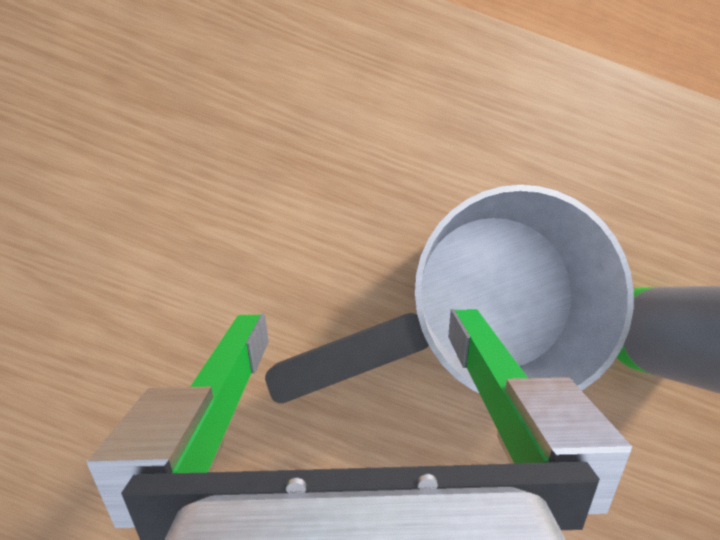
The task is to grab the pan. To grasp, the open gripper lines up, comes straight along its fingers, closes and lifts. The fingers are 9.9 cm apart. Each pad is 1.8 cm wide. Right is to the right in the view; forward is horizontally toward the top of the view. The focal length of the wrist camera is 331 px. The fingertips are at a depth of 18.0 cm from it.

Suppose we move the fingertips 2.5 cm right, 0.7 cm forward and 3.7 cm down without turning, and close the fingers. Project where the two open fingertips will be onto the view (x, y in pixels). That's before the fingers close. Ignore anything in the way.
(320, 310) and (471, 306)

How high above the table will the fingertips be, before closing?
2.1 cm

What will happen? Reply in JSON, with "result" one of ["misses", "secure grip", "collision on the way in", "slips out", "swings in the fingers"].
{"result": "swings in the fingers"}
